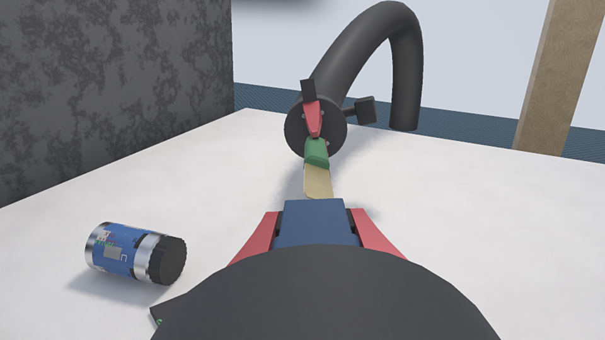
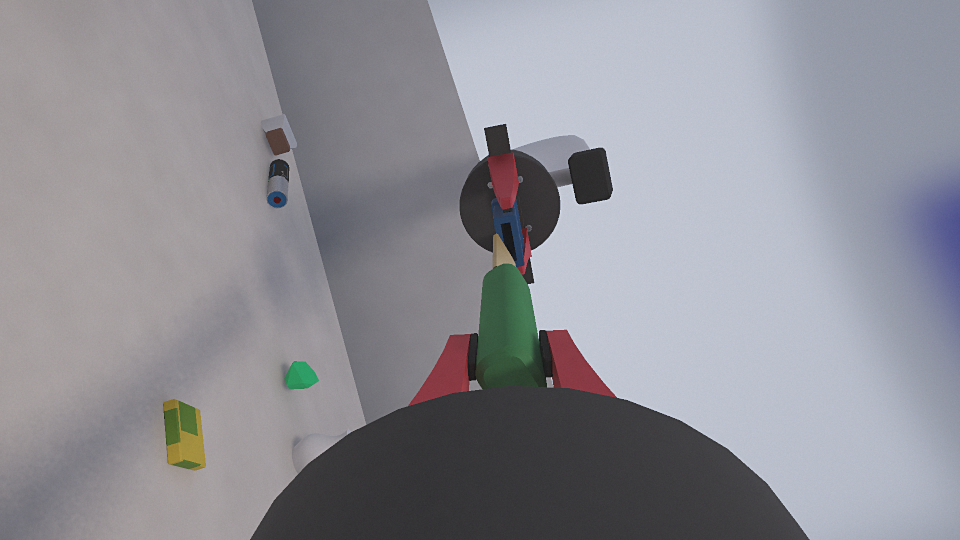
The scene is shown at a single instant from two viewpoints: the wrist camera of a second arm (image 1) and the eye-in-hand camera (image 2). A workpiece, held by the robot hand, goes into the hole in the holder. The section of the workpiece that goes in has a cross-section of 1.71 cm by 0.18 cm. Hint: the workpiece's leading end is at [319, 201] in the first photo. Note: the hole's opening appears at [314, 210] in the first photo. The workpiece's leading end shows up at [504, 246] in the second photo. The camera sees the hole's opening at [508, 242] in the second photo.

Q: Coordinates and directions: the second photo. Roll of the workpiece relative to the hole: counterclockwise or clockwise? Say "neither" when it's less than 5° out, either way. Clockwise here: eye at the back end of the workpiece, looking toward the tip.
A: Counterclockwise
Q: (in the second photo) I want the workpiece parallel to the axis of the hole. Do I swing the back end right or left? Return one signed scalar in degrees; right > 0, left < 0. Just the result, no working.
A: -0.3
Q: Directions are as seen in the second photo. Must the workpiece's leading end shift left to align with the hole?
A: No
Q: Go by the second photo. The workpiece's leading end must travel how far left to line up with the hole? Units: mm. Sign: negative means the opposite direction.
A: -2.5
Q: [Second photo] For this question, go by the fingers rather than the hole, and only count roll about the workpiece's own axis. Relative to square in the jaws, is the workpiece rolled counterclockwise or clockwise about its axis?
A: Counterclockwise
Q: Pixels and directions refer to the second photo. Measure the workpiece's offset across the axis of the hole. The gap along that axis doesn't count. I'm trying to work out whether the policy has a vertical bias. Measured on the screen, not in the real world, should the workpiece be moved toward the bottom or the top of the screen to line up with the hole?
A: Bottom
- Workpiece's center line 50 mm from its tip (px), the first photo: [317, 175]
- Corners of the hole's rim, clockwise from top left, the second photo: [500, 224], [510, 222], [517, 260], [507, 262]
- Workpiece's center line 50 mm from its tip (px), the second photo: [505, 272]
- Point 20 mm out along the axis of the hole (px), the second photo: [509, 251]
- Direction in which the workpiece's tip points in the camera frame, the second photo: [0.03, -0.24, 0.97]
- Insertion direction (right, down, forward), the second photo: [0.04, -0.25, 0.97]
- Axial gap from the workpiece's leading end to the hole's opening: 19.5 mm
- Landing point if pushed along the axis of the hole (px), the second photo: [504, 237]
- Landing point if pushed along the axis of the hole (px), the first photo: [320, 214]
